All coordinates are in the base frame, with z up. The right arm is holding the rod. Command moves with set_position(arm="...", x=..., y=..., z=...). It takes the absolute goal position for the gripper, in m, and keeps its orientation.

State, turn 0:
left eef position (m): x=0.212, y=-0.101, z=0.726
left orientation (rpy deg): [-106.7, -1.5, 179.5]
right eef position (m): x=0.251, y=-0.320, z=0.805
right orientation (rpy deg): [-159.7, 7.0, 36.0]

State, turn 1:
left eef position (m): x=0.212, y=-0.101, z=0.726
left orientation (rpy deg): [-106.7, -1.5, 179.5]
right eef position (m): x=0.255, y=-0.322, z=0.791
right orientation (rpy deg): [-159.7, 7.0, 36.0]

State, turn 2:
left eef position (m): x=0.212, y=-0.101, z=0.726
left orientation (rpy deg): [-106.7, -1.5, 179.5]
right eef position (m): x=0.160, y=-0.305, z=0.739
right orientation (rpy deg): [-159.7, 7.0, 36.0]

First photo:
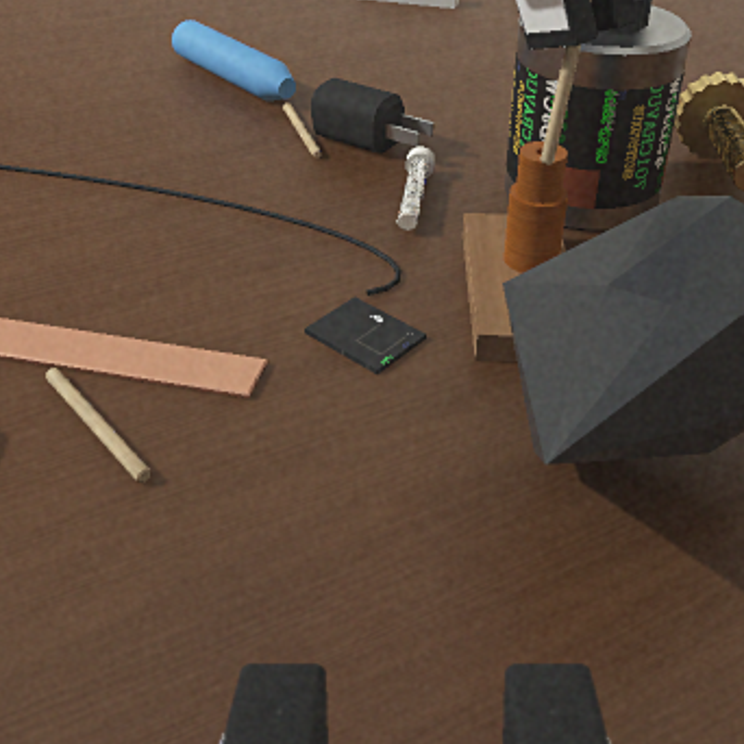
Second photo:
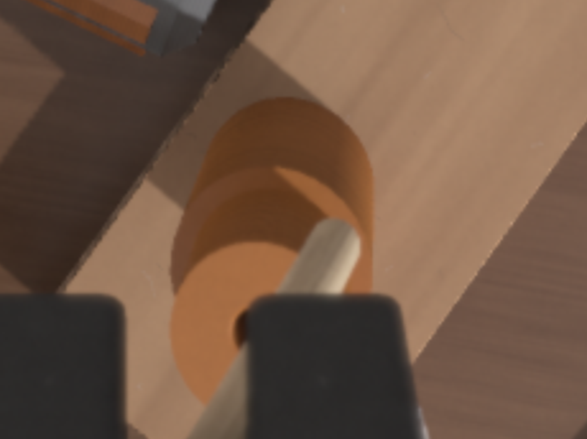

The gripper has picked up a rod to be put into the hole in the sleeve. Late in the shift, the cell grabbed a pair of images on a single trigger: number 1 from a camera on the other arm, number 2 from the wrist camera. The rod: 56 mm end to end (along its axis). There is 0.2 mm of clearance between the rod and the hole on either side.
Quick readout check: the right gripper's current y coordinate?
-0.305

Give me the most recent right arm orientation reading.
[-159.7, 7.0, 36.0]

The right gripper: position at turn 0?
x=0.251, y=-0.320, z=0.805
